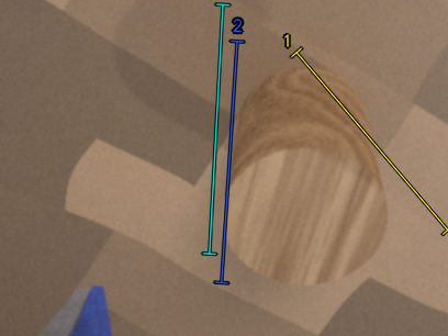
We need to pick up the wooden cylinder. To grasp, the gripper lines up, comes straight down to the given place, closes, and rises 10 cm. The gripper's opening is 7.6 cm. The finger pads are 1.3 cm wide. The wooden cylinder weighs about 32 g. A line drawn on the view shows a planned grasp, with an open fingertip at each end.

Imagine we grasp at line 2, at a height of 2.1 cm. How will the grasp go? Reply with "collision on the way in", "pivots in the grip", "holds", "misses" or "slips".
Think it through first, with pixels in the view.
Open fingertips: (221, 282) and (237, 41)
Way in: clear.
The fingers overlap it by 2.5 cm from their tips.
They meet a corner or a slope.
That's too steep for friction to hold.
Answer: slips
